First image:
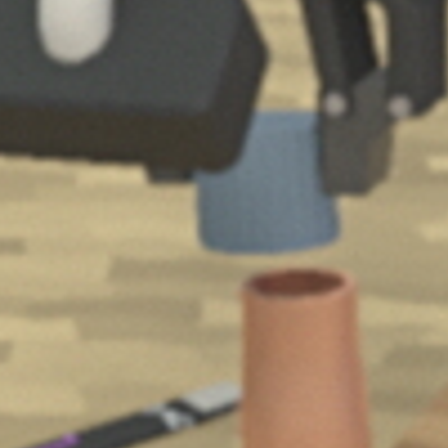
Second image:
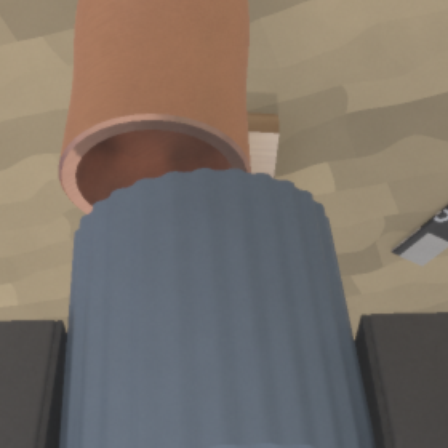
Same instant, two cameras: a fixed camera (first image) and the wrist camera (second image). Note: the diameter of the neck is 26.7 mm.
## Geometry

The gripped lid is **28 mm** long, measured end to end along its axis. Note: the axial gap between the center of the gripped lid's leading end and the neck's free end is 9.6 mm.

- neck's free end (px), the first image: (298, 282)
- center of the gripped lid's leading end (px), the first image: (269, 240)
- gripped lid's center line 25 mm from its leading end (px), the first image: (261, 133)
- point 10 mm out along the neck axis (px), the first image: (296, 240)
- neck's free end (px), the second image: (155, 181)
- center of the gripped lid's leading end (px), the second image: (202, 240)
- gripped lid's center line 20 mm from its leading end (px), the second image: (214, 407)
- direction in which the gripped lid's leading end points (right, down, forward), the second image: [-0.07, -0.72, 0.69]
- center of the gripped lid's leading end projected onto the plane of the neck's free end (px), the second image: (202, 179)
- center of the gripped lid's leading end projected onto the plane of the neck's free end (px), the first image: (271, 280)

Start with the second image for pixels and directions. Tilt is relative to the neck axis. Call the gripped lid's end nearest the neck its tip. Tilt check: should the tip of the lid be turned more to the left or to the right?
right

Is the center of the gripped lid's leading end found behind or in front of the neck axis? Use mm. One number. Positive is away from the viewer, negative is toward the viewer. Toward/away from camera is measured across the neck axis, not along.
-0.5

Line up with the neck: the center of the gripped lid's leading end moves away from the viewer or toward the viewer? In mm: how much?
away, 0.5 mm

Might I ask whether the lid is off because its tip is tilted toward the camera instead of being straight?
Yes

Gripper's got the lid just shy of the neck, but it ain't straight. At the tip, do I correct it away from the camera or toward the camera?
Away

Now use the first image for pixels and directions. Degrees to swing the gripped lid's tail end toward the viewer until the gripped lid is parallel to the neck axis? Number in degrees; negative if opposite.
4

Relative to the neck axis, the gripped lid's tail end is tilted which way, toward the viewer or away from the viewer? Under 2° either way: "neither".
away

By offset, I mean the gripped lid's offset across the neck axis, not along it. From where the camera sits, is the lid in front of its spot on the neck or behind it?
behind
